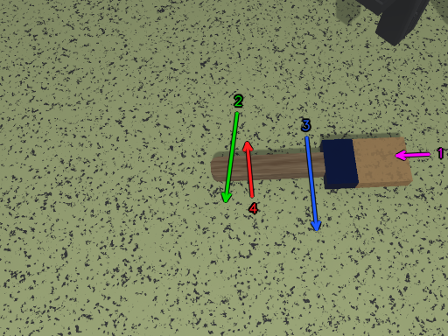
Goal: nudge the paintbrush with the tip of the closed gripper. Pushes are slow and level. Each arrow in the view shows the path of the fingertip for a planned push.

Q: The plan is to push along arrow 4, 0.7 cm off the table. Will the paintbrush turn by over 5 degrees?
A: Yes.
